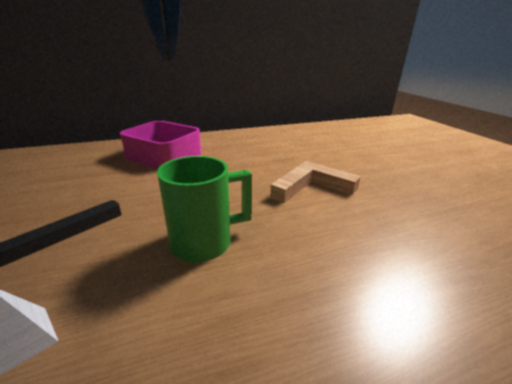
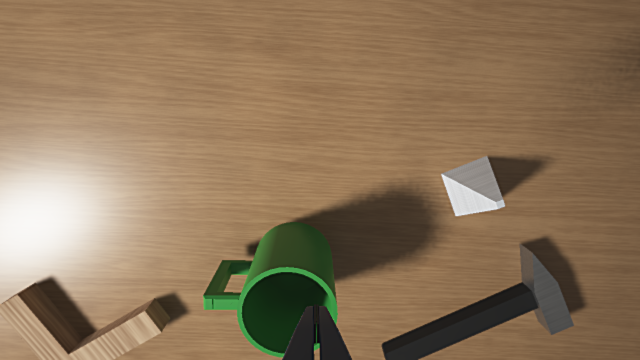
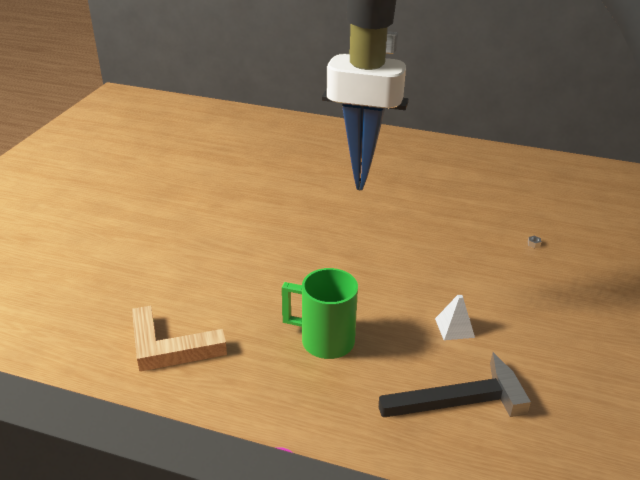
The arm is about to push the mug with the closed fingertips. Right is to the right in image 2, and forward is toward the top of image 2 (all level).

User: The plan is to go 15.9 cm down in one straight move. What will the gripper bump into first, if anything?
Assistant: Nothing
